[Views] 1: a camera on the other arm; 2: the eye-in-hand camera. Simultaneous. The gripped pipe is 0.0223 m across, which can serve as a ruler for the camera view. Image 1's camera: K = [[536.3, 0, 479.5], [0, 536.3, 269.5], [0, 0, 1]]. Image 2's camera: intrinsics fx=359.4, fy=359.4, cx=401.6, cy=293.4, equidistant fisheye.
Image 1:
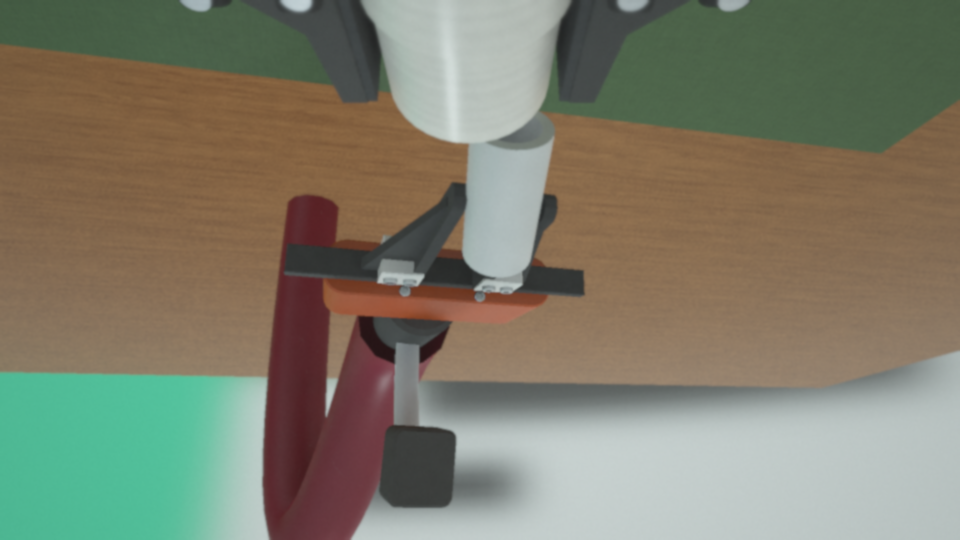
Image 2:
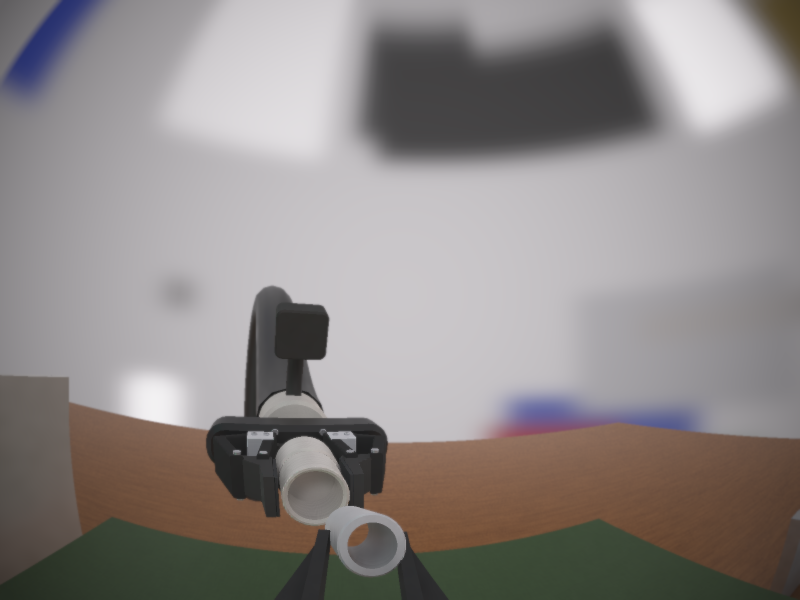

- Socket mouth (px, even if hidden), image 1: (469, 76)
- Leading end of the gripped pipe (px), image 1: (512, 125)
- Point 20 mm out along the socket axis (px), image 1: (470, 130)
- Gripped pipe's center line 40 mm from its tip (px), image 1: (498, 237)
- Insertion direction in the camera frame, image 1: [0.00, -0.34, -0.94]
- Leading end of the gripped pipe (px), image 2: (350, 529)
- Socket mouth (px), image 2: (316, 497)
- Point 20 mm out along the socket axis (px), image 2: (323, 515)
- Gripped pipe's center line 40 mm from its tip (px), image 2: (368, 542)
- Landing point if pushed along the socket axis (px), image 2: (338, 505)
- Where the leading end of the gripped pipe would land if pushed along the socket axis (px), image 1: (519, 56)

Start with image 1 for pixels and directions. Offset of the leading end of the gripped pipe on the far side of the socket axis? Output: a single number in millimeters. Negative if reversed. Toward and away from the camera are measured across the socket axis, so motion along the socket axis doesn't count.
5.7

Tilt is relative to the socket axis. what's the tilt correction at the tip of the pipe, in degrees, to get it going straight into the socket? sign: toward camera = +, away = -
+24°

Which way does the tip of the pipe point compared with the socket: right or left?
Right

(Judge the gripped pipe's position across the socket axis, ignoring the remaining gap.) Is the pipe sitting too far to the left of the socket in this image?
No

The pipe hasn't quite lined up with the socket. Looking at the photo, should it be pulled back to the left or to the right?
It should be pulled back to the left.
